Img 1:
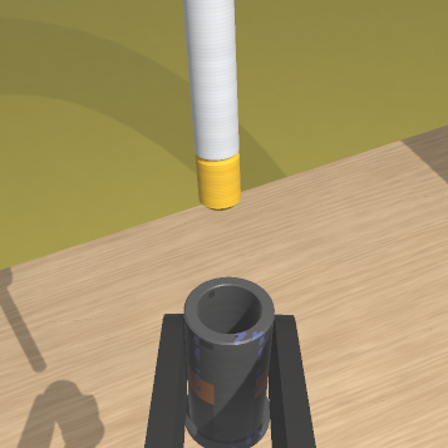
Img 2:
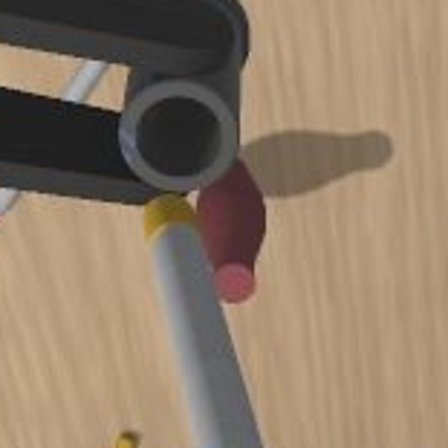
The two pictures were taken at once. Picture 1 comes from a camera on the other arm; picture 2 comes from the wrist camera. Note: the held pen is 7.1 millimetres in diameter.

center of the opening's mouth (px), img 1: (229, 308)
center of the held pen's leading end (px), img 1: (220, 202)
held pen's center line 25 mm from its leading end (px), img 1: (211, 53)
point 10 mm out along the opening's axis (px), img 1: (229, 273)
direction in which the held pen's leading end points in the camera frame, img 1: [0.06, 0.78, 0.63]
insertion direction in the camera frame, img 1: [0.01, 0.67, 0.74]
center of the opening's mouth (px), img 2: (179, 138)
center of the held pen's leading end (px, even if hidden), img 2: (167, 214)
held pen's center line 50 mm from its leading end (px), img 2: (223, 424)
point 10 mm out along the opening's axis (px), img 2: (176, 168)
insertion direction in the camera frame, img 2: [0.02, -0.62, 0.78]
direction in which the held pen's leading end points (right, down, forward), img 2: [-0.15, -0.61, 0.78]
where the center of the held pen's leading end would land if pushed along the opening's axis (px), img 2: (175, 124)
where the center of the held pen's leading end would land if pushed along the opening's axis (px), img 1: (219, 312)

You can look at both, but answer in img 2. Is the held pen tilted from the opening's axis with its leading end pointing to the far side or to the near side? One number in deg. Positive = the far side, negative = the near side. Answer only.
2

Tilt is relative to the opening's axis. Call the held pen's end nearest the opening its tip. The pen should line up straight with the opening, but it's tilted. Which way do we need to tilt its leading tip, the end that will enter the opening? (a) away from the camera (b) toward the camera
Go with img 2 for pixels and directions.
b

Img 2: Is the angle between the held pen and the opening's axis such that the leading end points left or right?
left

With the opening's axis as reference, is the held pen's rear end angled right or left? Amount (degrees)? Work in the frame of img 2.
right, 9°

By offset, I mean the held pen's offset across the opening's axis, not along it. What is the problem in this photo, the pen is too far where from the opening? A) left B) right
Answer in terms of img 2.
A

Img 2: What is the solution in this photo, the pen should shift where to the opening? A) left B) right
B

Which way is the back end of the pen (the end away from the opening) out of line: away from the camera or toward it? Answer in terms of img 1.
Away from the camera
